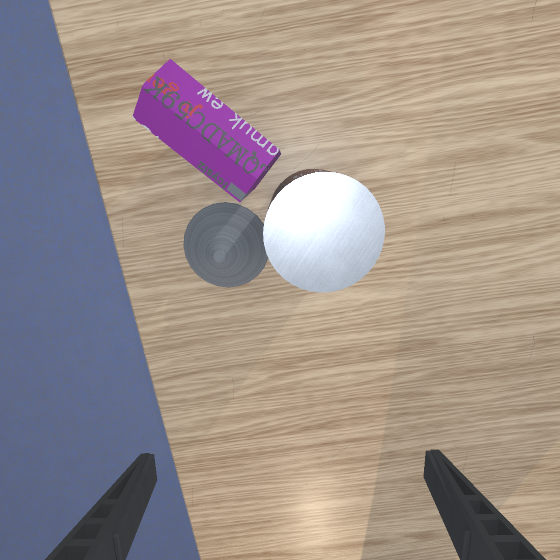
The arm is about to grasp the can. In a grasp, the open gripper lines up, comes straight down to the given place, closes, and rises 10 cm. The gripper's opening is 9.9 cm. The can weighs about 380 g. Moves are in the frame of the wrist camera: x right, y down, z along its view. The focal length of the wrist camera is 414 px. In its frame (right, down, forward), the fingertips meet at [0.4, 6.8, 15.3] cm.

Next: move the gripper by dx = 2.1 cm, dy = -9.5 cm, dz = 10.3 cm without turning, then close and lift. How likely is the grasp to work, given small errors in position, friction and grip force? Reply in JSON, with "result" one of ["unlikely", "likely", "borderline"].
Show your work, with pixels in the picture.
Open fingertips: [240, 238] and [400, 235]
Their height above the table: 10.7 cm
Way in: clear.
The fingers overlap it by 0.3 cm from their tips.
Width at the pads: 7.3 cm
Once gripped, the pads press on it head-on.
Weight: about 380 g
Center of mass: [316, 221], 0.3 cm horizontally from the middle of where it's gripped
The pads can hold that.
Answer: {"result": "likely"}
